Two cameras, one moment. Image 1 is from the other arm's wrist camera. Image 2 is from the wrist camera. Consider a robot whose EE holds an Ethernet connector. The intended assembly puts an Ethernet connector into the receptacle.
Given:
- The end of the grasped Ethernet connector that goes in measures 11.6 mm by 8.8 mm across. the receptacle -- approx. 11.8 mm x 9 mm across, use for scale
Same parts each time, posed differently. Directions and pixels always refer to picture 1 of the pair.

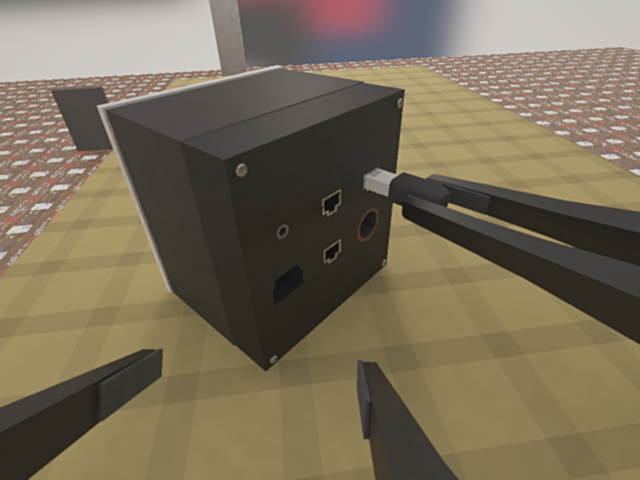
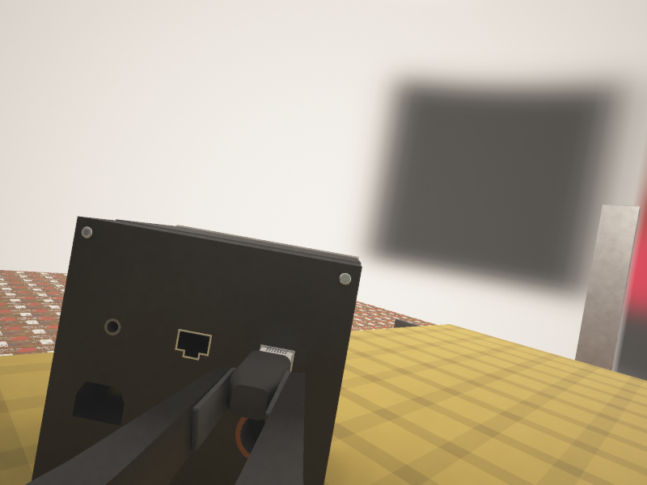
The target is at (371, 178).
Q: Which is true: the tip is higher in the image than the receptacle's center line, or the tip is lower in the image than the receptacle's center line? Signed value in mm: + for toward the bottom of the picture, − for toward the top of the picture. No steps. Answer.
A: 0
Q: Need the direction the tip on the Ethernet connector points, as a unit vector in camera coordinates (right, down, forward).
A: [-0.75, -0.38, 0.55]

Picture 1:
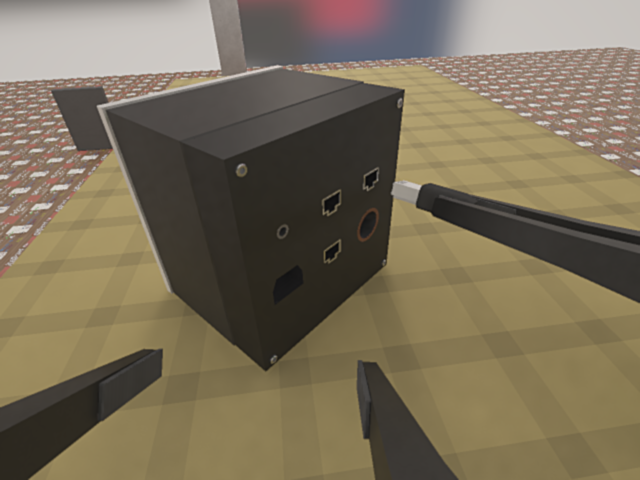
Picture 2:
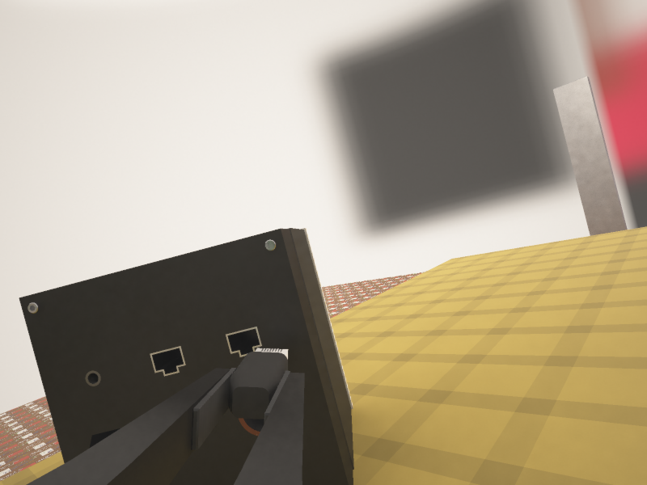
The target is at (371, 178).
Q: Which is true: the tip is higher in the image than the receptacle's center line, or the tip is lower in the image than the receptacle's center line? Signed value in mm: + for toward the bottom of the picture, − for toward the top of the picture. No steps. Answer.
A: 0
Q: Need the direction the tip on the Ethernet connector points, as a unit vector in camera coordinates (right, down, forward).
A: [-0.77, -0.35, 0.53]

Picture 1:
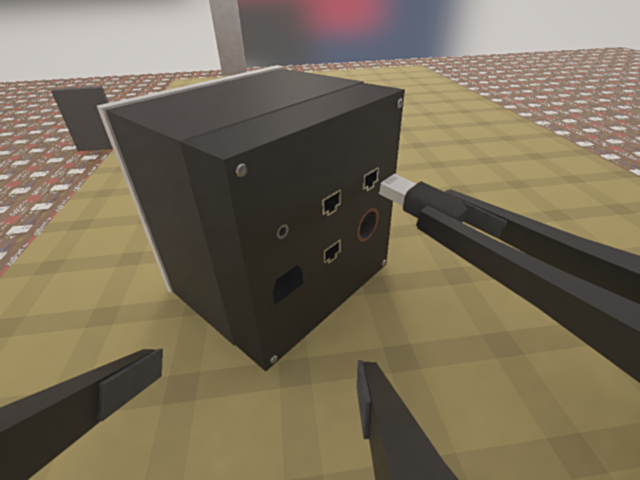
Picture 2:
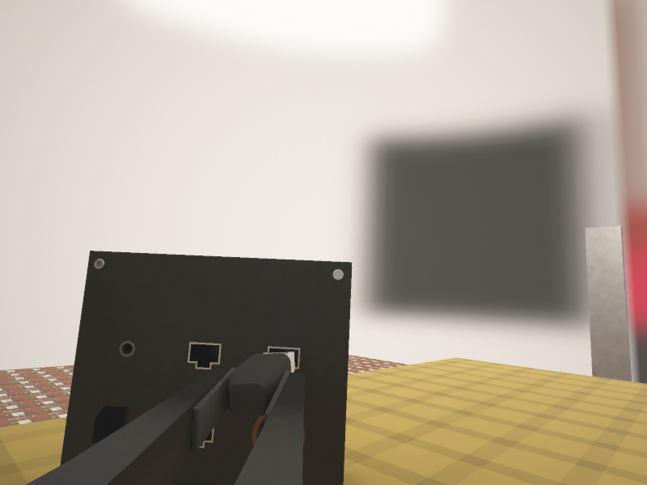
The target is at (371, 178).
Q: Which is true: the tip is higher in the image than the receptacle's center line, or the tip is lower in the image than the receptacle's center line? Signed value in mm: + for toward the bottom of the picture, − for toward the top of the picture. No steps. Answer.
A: 0
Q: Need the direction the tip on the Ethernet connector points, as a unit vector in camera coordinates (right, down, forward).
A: [-0.71, -0.48, 0.51]

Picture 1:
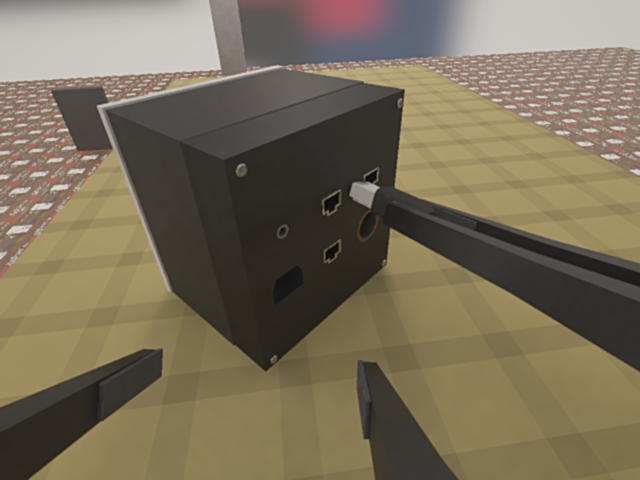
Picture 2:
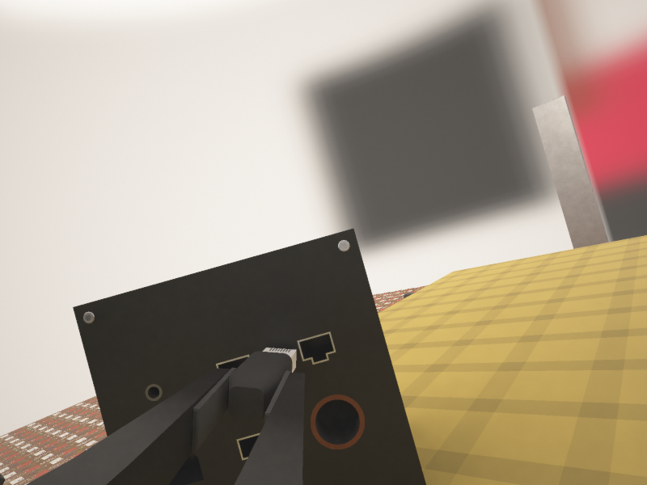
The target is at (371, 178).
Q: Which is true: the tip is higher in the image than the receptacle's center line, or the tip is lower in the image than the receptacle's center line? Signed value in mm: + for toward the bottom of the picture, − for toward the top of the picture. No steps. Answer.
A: 7
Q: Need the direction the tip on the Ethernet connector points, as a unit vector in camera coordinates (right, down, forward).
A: [-0.66, -0.43, 0.62]

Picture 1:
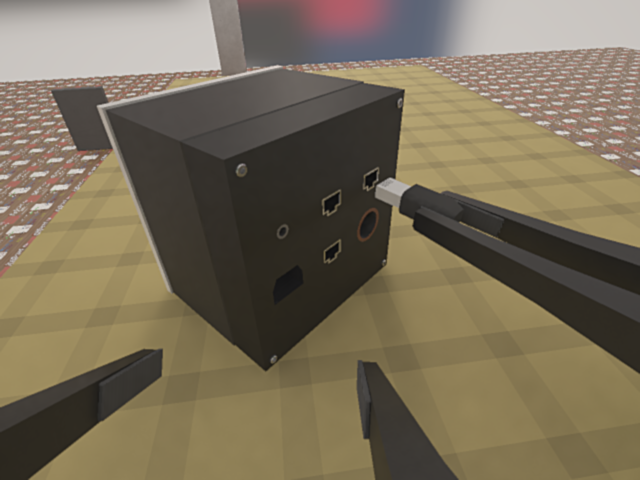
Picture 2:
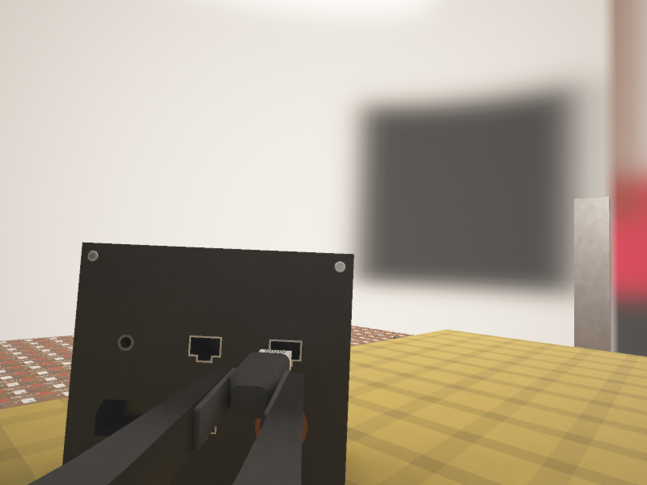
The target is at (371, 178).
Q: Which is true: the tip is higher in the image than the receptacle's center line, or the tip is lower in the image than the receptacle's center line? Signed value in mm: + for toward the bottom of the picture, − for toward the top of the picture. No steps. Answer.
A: 2
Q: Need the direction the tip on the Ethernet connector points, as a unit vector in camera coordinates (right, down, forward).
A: [-0.73, -0.44, 0.53]
